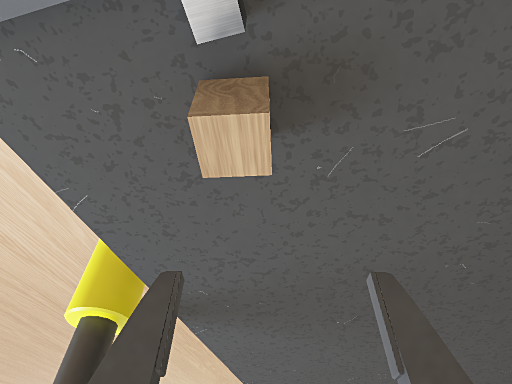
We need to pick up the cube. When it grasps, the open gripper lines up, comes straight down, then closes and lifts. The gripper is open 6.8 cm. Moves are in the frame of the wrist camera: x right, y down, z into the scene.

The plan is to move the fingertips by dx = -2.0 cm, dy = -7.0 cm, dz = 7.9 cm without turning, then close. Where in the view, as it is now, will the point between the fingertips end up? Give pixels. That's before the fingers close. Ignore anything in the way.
(234, 129)

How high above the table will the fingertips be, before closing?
2.6 cm

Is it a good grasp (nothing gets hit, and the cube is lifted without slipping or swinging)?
Yes.
